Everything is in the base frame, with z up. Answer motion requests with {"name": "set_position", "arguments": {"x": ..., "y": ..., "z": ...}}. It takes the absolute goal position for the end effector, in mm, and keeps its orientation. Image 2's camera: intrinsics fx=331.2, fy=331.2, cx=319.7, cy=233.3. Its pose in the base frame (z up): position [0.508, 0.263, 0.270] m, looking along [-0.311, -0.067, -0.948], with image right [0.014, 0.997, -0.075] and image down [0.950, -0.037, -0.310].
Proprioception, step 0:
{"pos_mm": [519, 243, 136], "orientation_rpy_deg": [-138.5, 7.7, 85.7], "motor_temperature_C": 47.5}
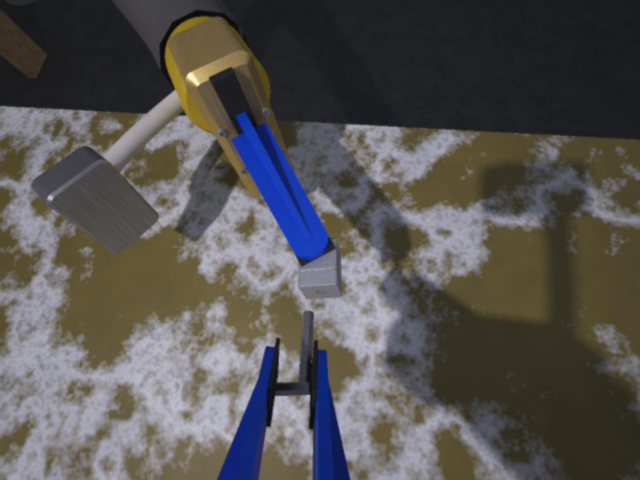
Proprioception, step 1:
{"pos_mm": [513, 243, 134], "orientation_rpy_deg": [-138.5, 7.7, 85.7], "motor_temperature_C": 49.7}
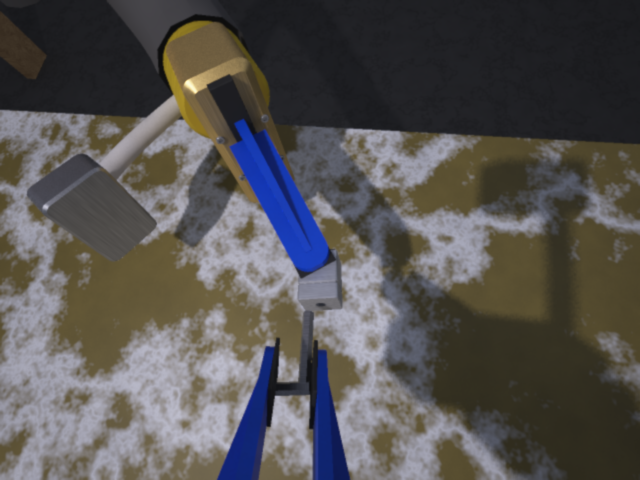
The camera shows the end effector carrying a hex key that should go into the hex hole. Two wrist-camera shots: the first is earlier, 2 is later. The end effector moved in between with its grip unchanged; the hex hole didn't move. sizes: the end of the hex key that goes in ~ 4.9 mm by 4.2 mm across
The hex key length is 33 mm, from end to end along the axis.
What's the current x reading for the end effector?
513
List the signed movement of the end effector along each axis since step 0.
[-6, 0, -2]
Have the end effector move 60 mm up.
{"name": "set_position", "arguments": {"x": 513, "y": 243, "z": 194}}
